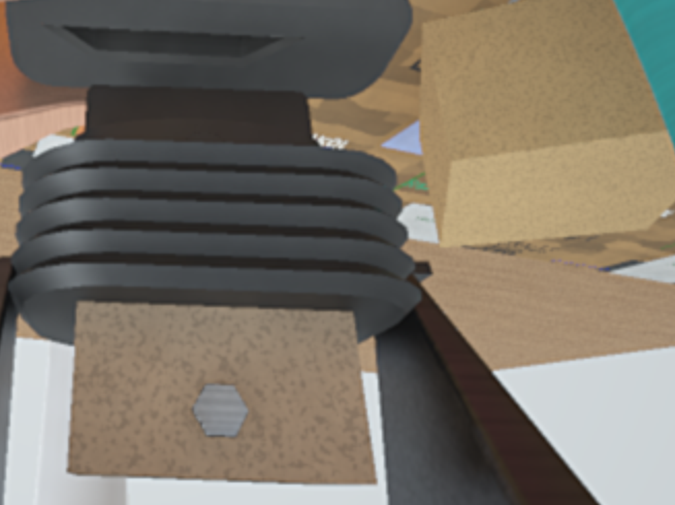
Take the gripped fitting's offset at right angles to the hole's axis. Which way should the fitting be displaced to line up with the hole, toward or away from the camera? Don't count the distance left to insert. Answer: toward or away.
toward
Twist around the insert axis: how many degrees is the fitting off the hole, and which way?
2°, counterclockwise
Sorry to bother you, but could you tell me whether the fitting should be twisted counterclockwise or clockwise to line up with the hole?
Clockwise
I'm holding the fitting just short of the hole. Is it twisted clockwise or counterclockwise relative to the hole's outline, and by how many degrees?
Counterclockwise, 2 degrees.
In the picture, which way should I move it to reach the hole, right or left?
left
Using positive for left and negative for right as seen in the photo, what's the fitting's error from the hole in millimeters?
-3 mm
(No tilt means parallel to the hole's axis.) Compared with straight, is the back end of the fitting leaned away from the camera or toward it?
Away from the camera
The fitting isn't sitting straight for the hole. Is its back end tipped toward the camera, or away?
Away
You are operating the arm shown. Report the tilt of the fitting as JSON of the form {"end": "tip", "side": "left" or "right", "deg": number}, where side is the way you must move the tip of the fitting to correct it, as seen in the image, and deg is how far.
{"end": "tip", "side": "left", "deg": 2}
